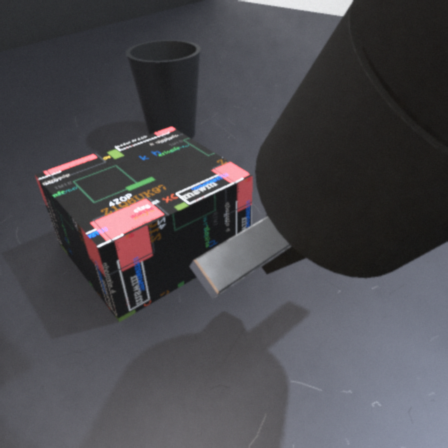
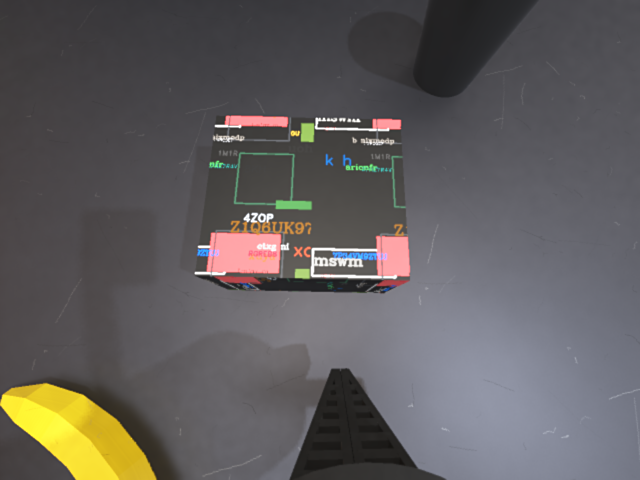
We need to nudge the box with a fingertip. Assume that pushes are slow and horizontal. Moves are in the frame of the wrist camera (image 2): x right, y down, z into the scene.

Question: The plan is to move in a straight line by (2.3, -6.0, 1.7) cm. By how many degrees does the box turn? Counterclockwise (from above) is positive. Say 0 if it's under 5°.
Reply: 18

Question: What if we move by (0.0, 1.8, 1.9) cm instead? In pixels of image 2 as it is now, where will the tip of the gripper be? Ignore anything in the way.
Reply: (337, 395)

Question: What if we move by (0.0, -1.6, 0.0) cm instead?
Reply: (339, 344)
